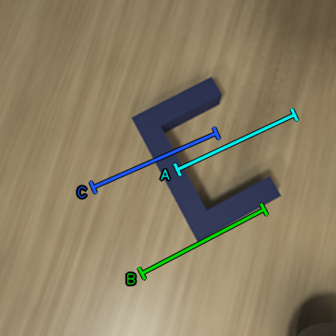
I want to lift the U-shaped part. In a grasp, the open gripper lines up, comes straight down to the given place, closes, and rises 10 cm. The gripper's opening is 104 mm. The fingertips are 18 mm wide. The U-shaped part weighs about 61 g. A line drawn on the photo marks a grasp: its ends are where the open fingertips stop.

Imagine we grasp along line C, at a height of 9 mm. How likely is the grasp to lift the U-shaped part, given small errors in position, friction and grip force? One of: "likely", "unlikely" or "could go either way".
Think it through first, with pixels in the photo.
Open fingertips: (93, 187) and (216, 133)
Way in: clear.
The fingers overlap it by 11 mm from their tips.
Width at the pads: 18 mm
Once gripped, the pads press on it head-on.
Weight: about 61 g
Center of mass: (194, 164), 24 mm horizontally from the middle of where it's gripped
The pads can hold that.
Answer: likely
